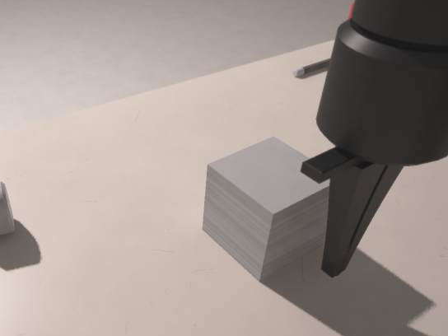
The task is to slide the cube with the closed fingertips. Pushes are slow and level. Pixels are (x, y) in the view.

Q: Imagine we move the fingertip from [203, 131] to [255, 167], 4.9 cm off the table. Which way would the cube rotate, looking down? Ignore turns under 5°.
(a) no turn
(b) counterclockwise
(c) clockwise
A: a

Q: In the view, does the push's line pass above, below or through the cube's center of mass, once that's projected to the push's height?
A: Through it

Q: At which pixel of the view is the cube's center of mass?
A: [266, 206]

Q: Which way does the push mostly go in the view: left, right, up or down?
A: right
